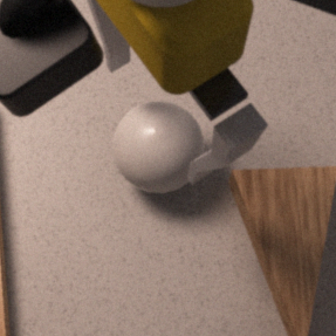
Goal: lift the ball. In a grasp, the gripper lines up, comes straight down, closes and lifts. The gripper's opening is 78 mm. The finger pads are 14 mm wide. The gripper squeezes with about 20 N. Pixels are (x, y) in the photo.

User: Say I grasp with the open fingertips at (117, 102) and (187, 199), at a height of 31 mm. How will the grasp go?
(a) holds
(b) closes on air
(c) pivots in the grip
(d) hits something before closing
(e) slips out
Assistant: a
